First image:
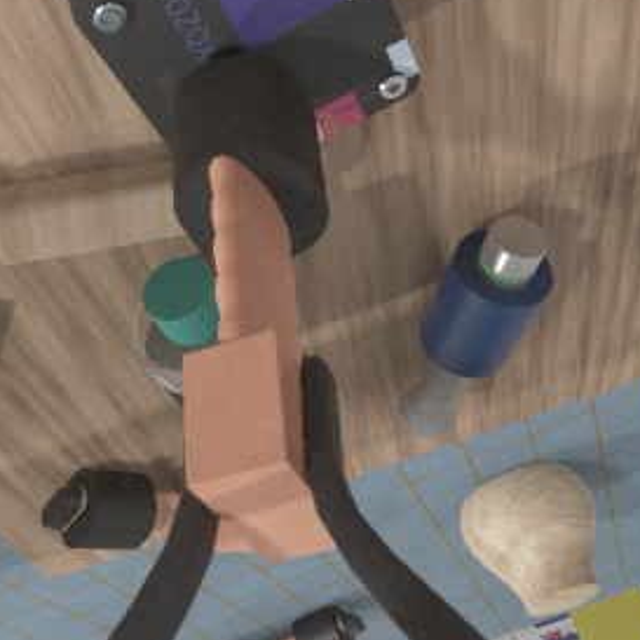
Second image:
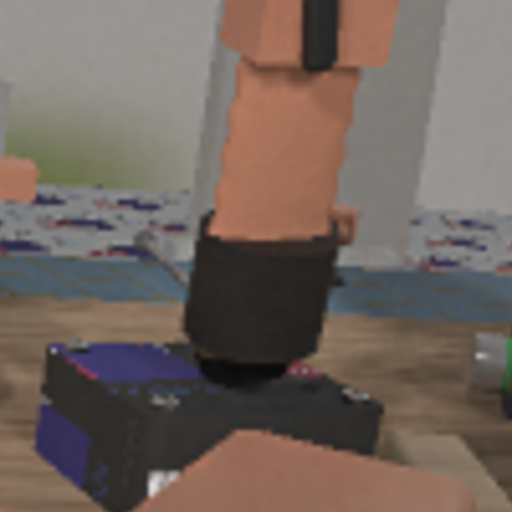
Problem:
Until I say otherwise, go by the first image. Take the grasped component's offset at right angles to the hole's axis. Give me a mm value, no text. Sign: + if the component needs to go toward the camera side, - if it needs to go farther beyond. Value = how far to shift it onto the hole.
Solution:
-7.0
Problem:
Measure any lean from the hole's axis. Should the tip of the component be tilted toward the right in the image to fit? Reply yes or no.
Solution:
no
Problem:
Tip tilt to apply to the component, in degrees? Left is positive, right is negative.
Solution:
+10°
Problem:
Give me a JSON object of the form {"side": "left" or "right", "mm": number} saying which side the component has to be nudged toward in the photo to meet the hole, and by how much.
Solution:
{"side": "right", "mm": 0.7}
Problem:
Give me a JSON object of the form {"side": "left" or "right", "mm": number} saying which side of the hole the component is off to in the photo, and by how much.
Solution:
{"side": "left", "mm": 0.7}
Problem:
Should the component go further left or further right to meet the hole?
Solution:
right
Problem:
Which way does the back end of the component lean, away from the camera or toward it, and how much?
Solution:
Toward the camera, 3 degrees.
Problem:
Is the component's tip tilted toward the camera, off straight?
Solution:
No.
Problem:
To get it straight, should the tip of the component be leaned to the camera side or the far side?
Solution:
Lean it 3° to the camera side.
